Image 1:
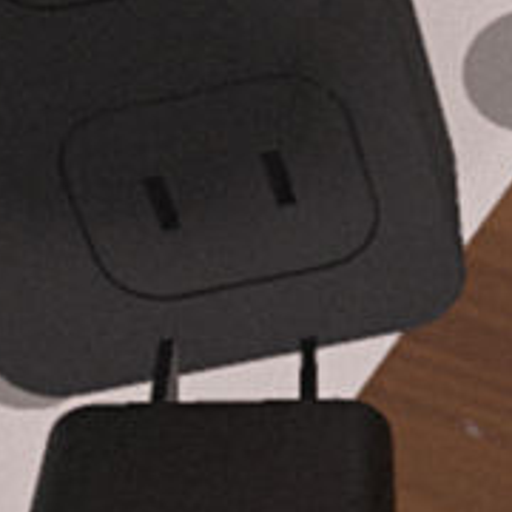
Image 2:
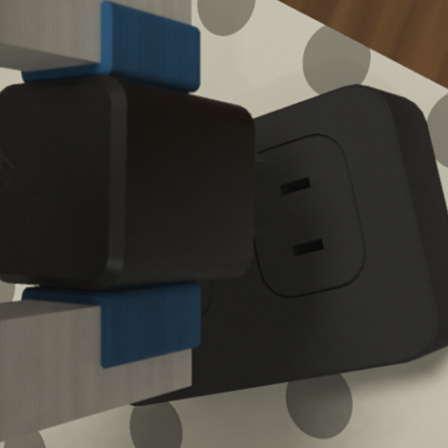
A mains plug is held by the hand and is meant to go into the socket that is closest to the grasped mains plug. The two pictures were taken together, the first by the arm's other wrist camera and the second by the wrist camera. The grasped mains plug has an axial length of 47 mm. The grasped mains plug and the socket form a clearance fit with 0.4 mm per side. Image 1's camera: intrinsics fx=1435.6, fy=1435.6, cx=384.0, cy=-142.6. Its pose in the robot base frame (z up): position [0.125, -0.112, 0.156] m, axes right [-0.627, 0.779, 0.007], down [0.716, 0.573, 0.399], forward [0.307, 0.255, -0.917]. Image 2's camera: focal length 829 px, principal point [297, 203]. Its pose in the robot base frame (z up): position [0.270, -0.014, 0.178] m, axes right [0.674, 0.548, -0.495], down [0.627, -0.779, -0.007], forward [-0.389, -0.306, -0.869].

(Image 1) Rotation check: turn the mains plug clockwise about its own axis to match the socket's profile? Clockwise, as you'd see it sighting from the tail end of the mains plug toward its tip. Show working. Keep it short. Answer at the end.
Across its tip, its midline runs from [161, 364] to [317, 360]
Matched to the socket, that would run from [164, 378] to [315, 346]
So it's rolled about 14° clockwise
So: No
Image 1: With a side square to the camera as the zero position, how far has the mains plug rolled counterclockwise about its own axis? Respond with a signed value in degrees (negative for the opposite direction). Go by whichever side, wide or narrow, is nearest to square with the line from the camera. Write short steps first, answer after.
Across its tip, its midline runs from [161, 364] to [317, 360]
Square to the camera, that would run from [161, 357] to [317, 367]
So it's rolled about 6° counterclockwise
So: 6
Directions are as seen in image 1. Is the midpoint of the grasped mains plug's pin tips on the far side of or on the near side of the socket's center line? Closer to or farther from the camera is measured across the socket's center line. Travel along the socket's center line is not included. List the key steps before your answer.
Image 1: tip at [239, 362], socket at [220, 191]
Image 2: tip at [251, 195], socket at [301, 216]
Let g be the gap along the axis, d the offset away from image 1's camera, and s the offset to the right in image 1
s ≈ 4.2 mm
In image 1 it looks 14.7 mm out along the axis: 0.6 g + 0.8 d - 0.02 s = 14.7
In image 2 it looks 8.8 mm out along the axis: 0.49 g - 0.86 d - 0.15 s = 8.8
Solving: g = 22.3 mm, d = 1.7 mm
So: Far side
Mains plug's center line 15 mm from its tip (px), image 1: [227, 493]
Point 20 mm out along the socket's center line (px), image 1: [198, 324]
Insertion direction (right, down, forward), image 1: [-0.01, -0.40, 0.92]
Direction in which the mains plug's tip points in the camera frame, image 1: [-0.03, -0.38, 0.92]
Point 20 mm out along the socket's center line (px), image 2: [247, 217]
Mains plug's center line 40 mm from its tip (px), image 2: [87, 184]
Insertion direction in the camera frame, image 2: [0.50, 0.01, 0.87]
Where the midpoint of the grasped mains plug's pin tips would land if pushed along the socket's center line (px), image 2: [311, 197]
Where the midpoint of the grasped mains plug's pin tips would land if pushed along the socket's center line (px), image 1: [257, 209]
